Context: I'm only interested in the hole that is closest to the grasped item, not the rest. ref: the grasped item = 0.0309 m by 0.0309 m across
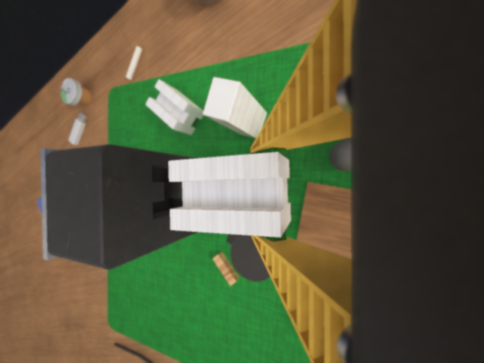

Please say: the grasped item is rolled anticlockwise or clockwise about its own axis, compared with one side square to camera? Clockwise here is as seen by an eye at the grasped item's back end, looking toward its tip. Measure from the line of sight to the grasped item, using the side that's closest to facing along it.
Anticlockwise

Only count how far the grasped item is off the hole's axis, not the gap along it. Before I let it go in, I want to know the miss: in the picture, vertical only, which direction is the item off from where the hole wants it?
Down

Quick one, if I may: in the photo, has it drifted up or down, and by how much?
Down, 1.2 mm

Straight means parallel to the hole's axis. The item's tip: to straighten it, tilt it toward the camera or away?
Away, by 2°.

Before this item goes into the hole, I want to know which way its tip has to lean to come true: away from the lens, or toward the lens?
Away from the lens

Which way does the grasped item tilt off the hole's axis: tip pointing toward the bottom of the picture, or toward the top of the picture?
Down

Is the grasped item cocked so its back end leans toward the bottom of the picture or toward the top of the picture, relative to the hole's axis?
Up

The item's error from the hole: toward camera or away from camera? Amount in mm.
Toward camera, 16.8 mm.

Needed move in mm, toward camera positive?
-16.8 mm
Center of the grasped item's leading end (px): (190, 193)
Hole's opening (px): (171, 190)
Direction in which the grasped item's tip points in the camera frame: [-0.94, 0.03, 0.35]
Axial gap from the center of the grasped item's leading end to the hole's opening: 27.5 mm
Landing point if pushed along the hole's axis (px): (151, 192)
